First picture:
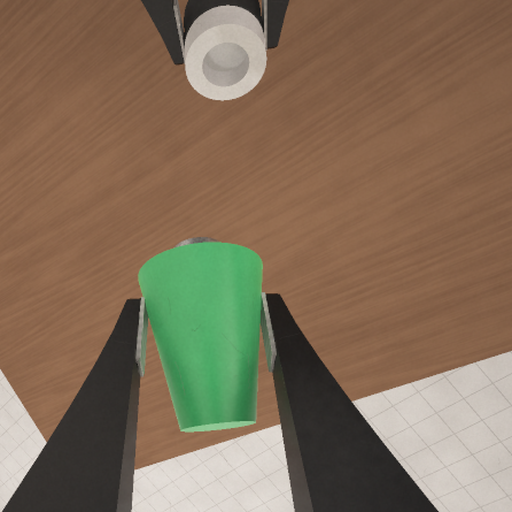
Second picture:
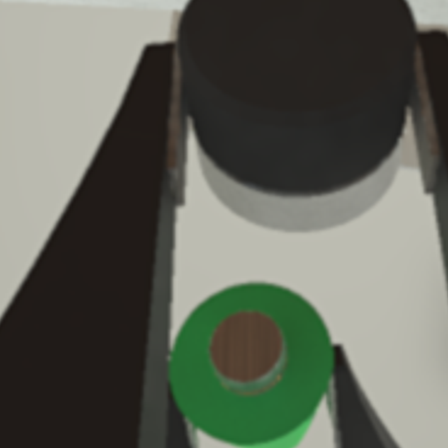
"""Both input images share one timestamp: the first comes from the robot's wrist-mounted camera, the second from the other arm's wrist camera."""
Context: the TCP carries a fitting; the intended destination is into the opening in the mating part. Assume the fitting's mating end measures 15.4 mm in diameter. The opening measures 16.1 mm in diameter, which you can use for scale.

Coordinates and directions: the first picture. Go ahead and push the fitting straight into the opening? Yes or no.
No. Swing the fitting's tail end 4° to the left, pivoting on its tip. Shift the fitting 12.0 mm to the right. Then push it straight in.
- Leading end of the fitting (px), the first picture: (197, 251)
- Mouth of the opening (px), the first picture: (225, 65)
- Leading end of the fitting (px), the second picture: (246, 345)
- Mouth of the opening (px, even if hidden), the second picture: (299, 142)
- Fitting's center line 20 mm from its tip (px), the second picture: (258, 378)
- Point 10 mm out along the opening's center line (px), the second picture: (301, 181)
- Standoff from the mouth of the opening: 70.3 mm
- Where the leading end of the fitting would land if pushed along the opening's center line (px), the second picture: (211, 150)
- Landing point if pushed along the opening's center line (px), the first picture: (190, 70)
